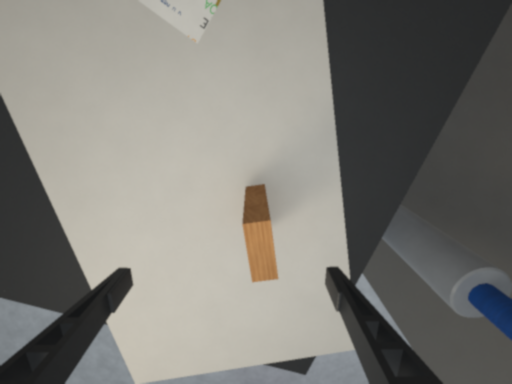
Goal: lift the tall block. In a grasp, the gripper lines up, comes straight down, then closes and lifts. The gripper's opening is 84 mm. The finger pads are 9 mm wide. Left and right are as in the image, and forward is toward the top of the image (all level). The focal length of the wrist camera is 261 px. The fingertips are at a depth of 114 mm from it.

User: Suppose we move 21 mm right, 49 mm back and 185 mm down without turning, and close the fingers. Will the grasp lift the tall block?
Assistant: Yes

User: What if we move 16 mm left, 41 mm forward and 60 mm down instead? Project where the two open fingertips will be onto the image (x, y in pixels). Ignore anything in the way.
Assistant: [138, 158] and [277, 158]

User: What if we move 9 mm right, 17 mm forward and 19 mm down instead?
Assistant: [163, 222] and [336, 222]

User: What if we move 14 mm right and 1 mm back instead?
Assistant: [165, 277] and [357, 276]

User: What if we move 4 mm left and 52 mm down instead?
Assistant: [162, 225] and [297, 225]
